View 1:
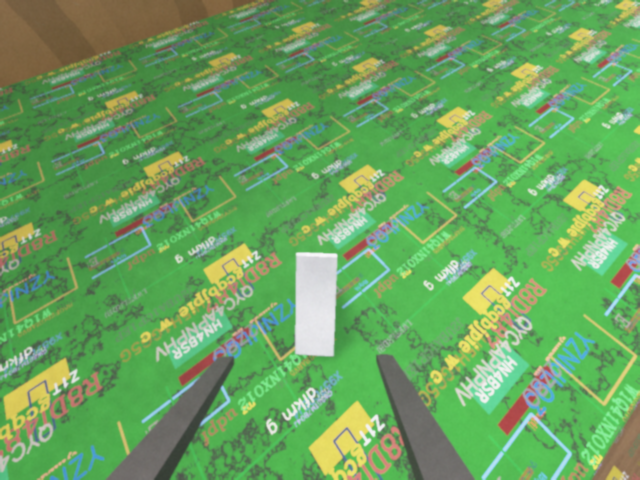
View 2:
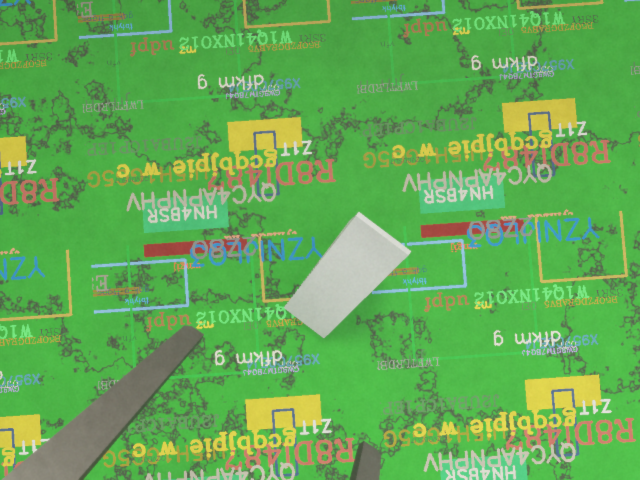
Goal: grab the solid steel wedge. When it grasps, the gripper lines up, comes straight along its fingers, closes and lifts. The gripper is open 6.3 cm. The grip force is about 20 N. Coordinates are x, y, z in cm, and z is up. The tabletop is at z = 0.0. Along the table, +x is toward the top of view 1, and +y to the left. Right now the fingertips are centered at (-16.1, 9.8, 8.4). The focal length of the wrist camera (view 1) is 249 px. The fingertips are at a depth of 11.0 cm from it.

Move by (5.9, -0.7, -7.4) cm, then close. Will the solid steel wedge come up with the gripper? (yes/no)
yes

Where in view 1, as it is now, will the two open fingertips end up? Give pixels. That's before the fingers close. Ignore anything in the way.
(284, 284) and (361, 283)

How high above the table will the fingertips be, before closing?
1.1 cm

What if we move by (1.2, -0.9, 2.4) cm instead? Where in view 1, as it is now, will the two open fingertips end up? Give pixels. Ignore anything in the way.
(242, 321) and (406, 318)

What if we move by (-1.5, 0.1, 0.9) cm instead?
(218, 401) and (381, 399)

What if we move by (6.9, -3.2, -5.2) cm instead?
(314, 262) and (397, 260)

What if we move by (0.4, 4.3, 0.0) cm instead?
(142, 350) and (279, 348)
